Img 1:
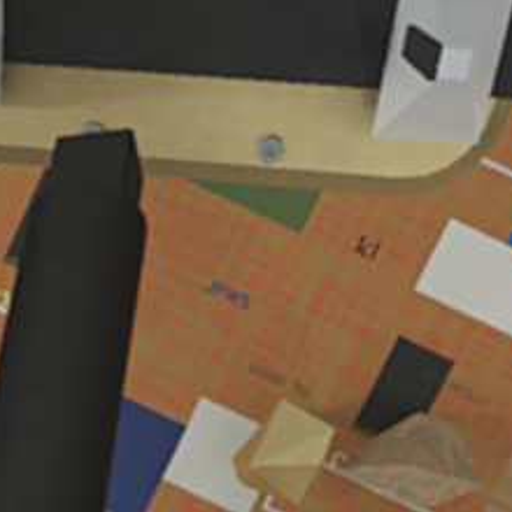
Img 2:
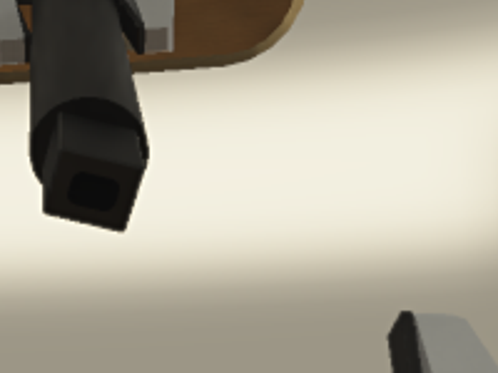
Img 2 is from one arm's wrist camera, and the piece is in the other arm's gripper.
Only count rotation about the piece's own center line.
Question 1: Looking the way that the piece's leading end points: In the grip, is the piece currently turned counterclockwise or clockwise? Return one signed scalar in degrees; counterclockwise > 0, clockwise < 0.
+17
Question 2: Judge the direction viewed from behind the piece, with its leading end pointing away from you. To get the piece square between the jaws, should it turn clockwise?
yes
